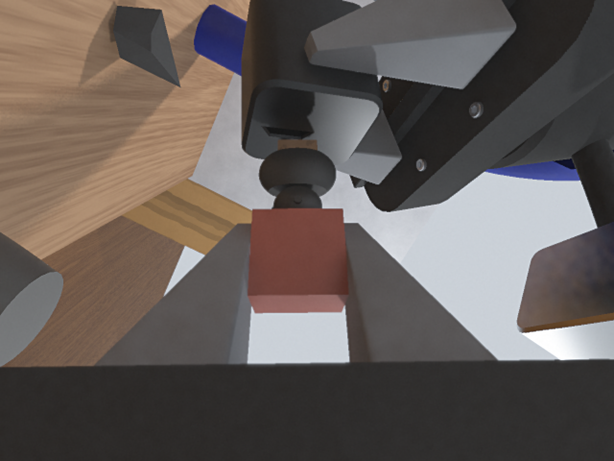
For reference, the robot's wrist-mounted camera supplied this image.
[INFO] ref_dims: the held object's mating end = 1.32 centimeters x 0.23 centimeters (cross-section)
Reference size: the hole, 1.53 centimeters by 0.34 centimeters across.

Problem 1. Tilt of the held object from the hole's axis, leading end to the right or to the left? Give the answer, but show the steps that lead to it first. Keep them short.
Leading end at x=297, y=141
50 mm back along its center line: x=298, y=283
If it were straight, that would be at x=308, y=286
The difference has a component of 9.6 px to the left
At about 3.54 px/mm, that's 9.6 / 3.54 = 2.7 mm
Its rear end leans asin(2.7 / 50) = 3° that way, so its leading end points to the right
Answer: right
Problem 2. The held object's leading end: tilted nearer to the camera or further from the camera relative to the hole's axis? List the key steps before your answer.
If it were straight, the held object would be seen about 54° from end-on
It's seen about 50° from end-on
Its rear end leans 54 - 50 = 4° nearer to the camera, so its leading end points further from the camera
Answer: further
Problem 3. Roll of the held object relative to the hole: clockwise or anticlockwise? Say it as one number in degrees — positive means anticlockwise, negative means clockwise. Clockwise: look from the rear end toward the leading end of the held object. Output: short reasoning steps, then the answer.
Across its leading end, its midline runs from x=279, y=141 to x=315, y=141
Matched to the hole, that would run from x=280, y=138 to x=314, y=144
So it's rolled about 14° anticlockwise
Answer: +14
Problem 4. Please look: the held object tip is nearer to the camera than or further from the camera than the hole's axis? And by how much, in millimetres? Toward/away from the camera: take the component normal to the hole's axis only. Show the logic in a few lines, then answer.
Leading end at x=297, y=141, hole at x=286, y=133
Gap along the axis ≈ 0.9 mm
Pushed straight in, it lands at x=297, y=139
Its miss has a component of 6.3 px further from the camera
Scale that way ≈ 1.84 px/mm
Offset = 6.3 / 1.84 = 3.4 mm
Answer: further, 3.4 mm
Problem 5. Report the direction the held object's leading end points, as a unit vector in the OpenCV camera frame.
[-0.02, -0.89, 0.45]
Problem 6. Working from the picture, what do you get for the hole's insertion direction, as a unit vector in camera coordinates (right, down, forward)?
[-0.07, -0.92, 0.38]
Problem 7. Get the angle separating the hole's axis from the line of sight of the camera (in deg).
53 deg
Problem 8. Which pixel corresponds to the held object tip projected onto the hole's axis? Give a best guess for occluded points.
x=287, y=136
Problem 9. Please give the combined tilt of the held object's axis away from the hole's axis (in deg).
5 deg
